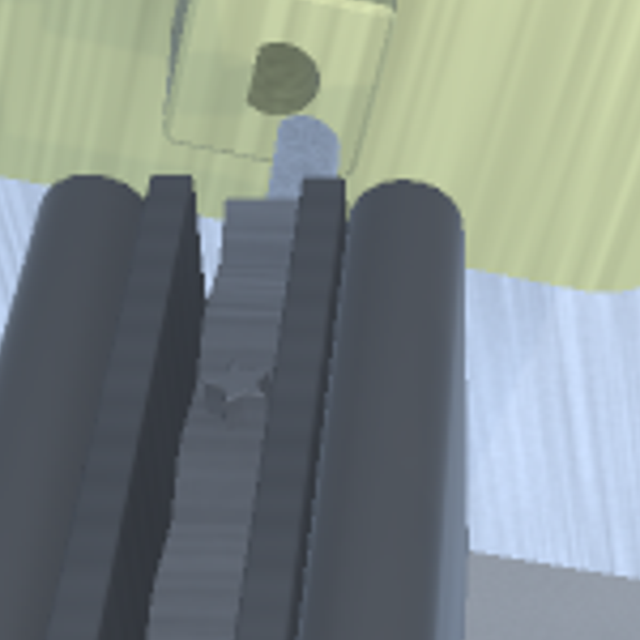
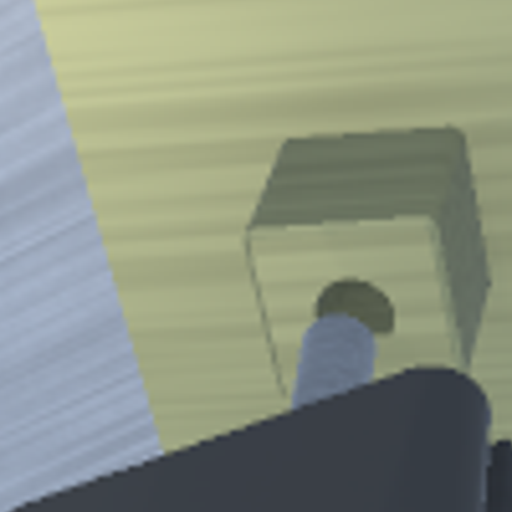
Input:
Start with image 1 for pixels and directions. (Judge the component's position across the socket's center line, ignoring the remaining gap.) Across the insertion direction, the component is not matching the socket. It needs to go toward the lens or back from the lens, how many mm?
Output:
Toward the lens, 0.6 mm.
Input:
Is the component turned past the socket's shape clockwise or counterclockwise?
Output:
counterclockwise
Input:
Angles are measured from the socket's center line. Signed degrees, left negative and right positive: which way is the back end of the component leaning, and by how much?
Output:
-5°
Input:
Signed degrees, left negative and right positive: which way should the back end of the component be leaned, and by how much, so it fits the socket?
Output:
+5°
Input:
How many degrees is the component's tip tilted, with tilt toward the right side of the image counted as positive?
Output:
5°
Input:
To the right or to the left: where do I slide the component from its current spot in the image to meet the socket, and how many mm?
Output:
To the left, 1.2 mm
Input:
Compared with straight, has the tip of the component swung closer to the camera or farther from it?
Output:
closer
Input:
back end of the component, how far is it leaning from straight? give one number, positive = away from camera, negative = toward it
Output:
+3°
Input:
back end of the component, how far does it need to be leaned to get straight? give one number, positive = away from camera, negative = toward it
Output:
-3°
